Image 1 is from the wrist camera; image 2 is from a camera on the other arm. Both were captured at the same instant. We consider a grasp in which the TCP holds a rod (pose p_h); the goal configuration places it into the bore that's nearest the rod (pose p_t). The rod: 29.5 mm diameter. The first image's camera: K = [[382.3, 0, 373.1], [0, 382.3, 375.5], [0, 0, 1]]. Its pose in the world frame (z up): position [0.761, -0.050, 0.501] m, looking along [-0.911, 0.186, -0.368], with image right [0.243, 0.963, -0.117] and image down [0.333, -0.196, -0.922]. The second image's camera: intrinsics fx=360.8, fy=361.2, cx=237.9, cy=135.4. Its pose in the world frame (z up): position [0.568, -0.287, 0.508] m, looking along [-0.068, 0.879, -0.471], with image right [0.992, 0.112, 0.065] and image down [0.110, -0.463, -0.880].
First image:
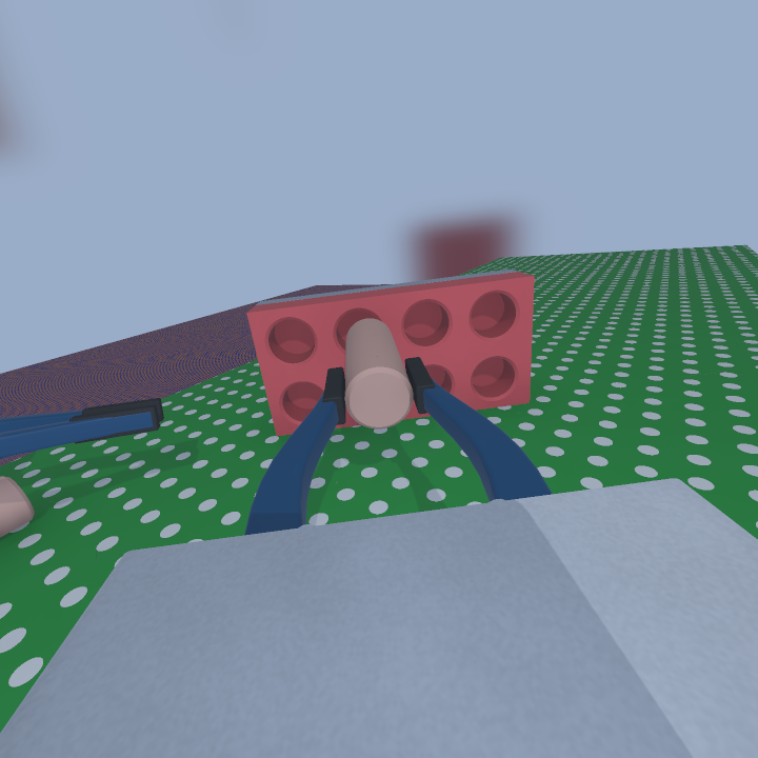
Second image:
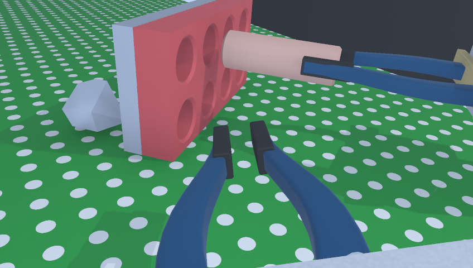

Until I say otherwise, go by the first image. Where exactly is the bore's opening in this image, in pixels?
[359, 333]

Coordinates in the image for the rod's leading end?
[369, 340]

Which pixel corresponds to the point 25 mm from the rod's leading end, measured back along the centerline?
[371, 353]

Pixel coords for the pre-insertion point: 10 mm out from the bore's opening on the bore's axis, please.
[359, 338]

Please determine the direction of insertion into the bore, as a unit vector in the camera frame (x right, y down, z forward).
[-0.05, -0.36, 0.93]

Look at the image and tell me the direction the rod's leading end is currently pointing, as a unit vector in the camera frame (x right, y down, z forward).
[-0.06, -0.38, 0.92]

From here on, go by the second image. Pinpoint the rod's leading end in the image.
[226, 48]

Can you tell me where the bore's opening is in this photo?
[211, 45]

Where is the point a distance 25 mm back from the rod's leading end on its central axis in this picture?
[256, 53]

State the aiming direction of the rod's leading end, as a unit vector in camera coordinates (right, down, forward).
[-0.95, -0.21, 0.22]

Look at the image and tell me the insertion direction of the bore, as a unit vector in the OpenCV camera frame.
[-0.95, -0.20, 0.24]

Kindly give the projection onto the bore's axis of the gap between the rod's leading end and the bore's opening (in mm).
10.9

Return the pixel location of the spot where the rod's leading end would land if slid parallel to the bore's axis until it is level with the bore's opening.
[213, 46]

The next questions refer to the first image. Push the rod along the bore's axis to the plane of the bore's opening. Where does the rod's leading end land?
[368, 335]

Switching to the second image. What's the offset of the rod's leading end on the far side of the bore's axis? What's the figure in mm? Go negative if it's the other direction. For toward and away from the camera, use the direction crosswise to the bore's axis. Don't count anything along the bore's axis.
+6.2

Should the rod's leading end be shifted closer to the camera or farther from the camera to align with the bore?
closer

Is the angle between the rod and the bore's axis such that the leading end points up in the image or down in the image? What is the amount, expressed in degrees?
1° up

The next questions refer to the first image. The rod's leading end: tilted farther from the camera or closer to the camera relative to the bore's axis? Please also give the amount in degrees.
1° closer

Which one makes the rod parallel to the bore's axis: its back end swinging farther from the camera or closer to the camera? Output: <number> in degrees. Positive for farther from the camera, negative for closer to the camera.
-1
